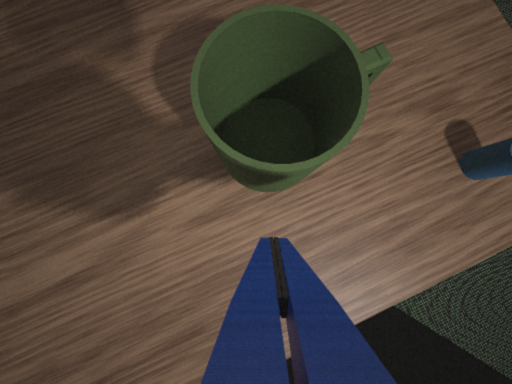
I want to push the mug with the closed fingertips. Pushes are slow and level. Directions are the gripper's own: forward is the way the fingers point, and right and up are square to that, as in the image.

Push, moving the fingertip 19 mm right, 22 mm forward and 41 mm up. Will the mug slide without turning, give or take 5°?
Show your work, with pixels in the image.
The push goes from [273, 245] to [311, 152].
In the image, it goes mostly up.
The center of mass is at [278, 123]. Projected to the push's height, it's at [287, 90].
The push's line passes right of the center of mass.
Pushing up, right of the center of mass, turns it counterclockwise.
Answer: No

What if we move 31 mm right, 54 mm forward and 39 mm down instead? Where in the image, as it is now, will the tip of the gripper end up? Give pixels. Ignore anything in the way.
[303, 245]

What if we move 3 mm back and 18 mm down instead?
[271, 279]

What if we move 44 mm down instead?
[269, 311]

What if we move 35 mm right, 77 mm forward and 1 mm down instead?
[307, 190]

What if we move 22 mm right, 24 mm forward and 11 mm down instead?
[304, 236]

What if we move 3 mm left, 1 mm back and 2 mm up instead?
[267, 242]

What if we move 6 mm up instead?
[273, 235]

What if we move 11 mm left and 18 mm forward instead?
[249, 225]
